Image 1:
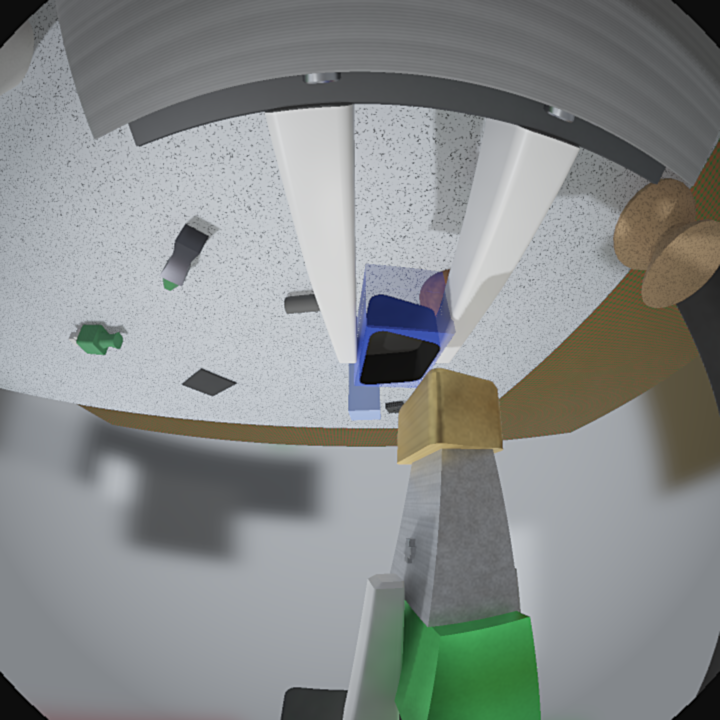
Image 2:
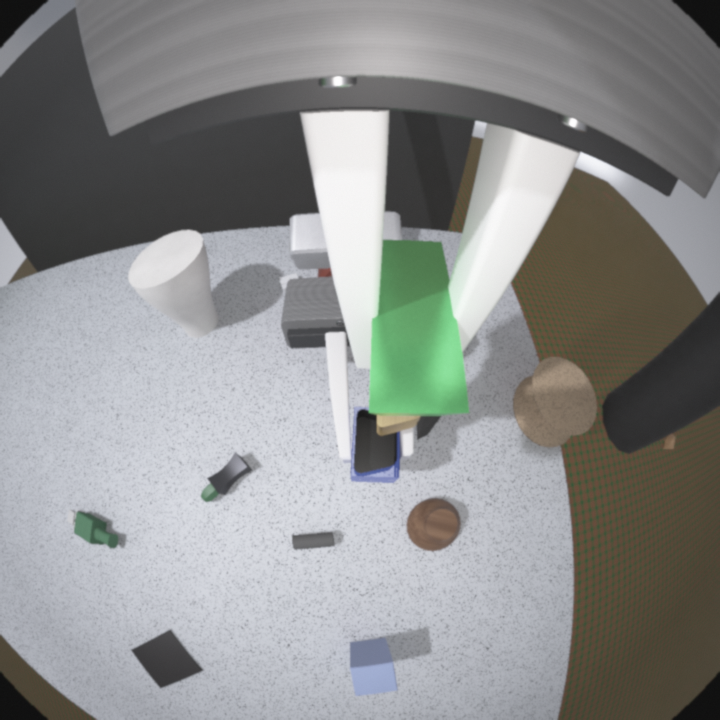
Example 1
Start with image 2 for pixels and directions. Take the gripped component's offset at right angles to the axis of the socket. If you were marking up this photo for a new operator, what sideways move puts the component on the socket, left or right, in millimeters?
Left, 5 mm
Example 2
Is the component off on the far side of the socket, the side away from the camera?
Yes
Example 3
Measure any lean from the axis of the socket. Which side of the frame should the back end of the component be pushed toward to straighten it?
Right
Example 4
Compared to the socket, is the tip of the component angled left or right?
Right.
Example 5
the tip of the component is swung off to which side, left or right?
right
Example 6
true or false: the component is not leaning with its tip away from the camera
false
